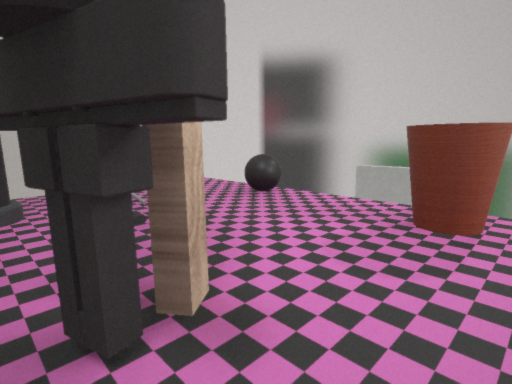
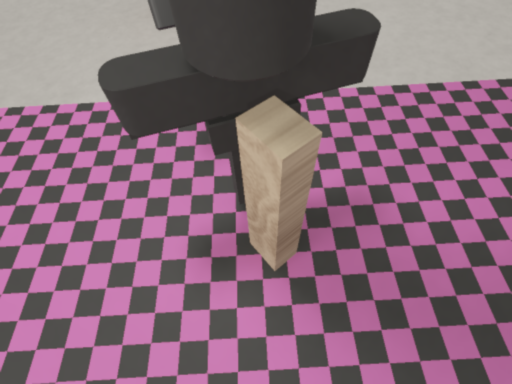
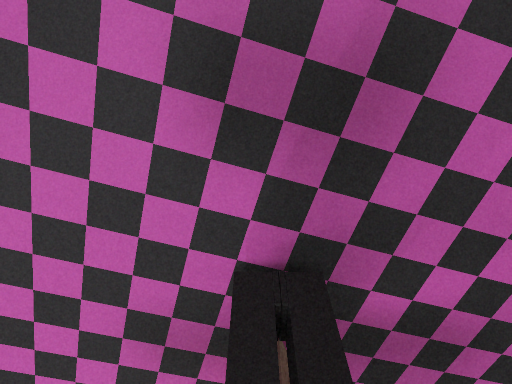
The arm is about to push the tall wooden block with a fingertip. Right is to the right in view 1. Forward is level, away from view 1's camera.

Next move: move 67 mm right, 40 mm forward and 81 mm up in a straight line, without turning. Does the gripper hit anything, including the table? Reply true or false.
true
